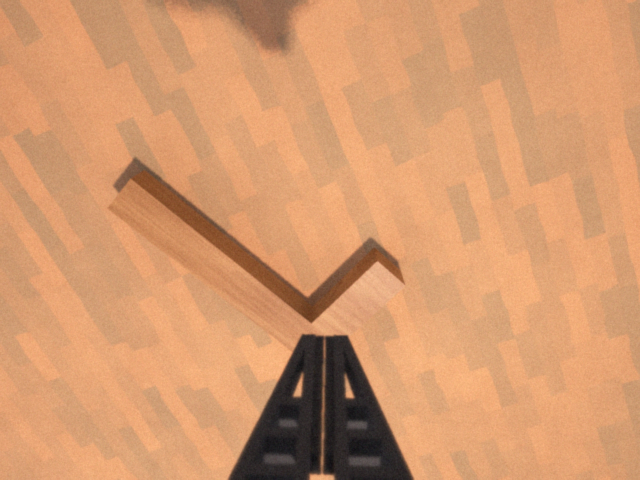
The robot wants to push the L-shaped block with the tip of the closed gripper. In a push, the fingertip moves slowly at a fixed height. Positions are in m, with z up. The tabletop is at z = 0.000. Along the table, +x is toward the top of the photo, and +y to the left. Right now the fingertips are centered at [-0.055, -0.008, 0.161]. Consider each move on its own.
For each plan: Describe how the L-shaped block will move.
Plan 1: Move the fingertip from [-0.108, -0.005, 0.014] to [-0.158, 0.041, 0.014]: It slides, and turns clockwise by about 30° (seen from above).
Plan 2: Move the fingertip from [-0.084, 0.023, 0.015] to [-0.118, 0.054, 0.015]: It slides, and turns counterclockwise by about 20° (seen from above).
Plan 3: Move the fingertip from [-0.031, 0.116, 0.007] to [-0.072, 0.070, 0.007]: It slides along with almost no turn.
